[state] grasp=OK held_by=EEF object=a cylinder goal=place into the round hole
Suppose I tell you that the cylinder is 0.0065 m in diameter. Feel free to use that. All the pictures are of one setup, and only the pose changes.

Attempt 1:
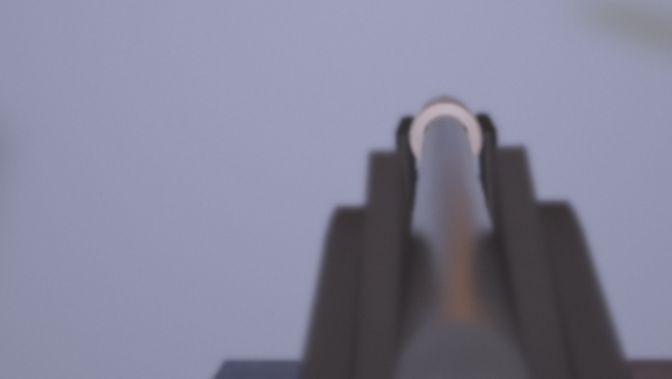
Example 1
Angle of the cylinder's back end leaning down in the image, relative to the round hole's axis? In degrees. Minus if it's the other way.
6
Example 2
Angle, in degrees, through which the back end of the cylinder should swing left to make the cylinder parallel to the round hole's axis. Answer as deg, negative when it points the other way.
0
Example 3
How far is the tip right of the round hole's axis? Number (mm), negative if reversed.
0.0

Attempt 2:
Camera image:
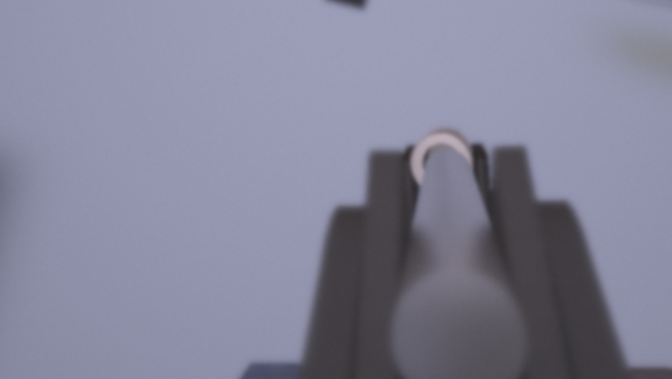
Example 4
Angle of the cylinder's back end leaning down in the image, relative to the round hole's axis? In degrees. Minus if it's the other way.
2
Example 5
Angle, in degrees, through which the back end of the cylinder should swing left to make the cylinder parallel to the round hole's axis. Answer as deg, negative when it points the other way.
2
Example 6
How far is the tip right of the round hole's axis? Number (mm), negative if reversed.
1.8

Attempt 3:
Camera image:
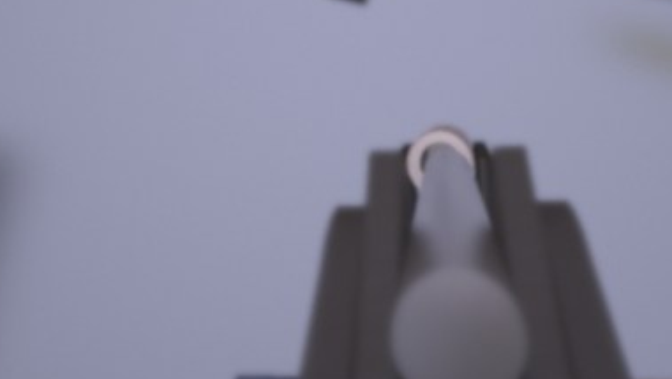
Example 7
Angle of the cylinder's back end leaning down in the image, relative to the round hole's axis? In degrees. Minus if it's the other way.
2
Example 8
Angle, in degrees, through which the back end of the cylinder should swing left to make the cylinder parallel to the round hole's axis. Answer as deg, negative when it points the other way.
2
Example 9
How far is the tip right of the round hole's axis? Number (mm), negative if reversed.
1.7

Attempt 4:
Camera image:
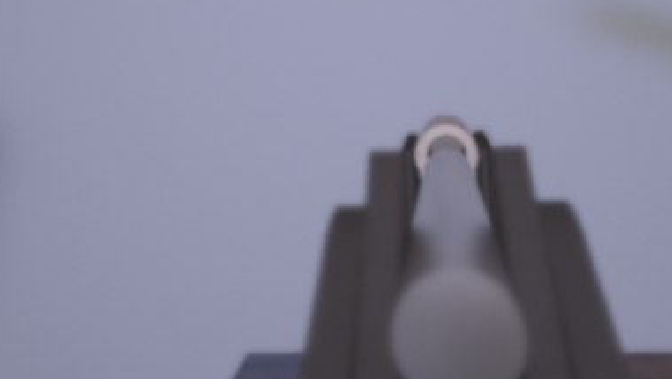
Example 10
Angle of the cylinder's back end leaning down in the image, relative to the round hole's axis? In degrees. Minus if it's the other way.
0
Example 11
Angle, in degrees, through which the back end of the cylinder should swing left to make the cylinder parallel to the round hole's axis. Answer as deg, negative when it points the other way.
0
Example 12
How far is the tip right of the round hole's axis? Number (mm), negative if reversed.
0.0

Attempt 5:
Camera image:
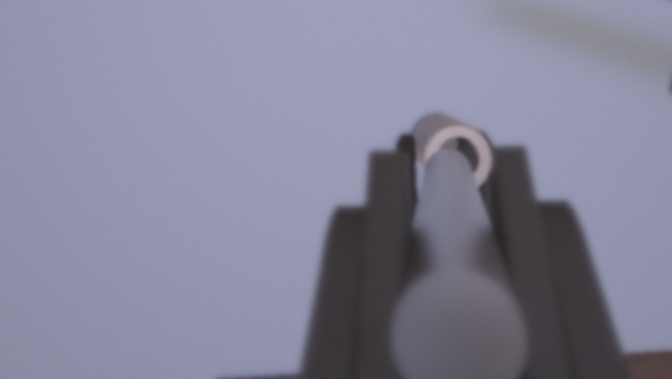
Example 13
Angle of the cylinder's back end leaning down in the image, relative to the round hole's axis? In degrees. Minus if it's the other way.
-1
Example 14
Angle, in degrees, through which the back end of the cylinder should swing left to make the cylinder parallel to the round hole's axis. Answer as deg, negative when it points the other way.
-8
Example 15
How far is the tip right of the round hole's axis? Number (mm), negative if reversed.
-3.8

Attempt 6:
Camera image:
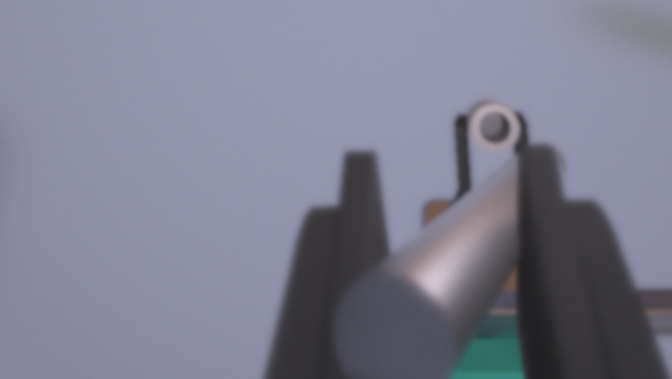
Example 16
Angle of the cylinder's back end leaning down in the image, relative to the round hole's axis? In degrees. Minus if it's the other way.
2
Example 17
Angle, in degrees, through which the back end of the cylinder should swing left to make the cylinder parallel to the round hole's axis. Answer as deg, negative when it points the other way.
-15
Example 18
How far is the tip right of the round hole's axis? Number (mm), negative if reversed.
1.5

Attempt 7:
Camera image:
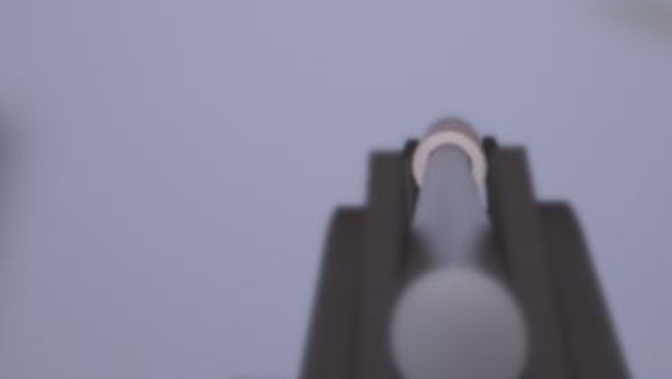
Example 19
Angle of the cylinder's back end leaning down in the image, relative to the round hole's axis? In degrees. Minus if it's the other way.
-1
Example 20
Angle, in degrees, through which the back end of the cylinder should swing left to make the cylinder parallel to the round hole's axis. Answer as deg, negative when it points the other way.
1
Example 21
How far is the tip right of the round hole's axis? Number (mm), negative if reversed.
-0.1

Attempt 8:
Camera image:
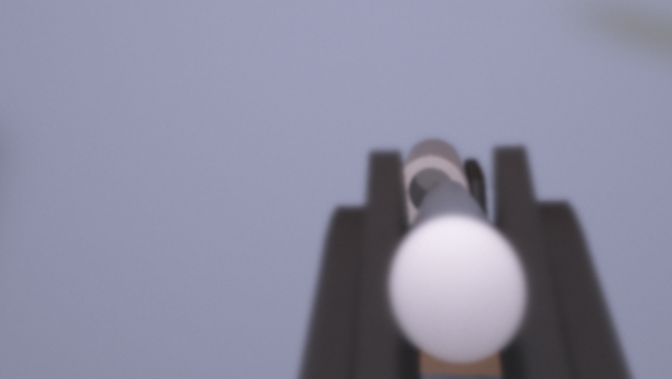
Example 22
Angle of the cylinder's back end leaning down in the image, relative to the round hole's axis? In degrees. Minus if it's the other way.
-6
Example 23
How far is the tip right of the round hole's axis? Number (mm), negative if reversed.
2.3
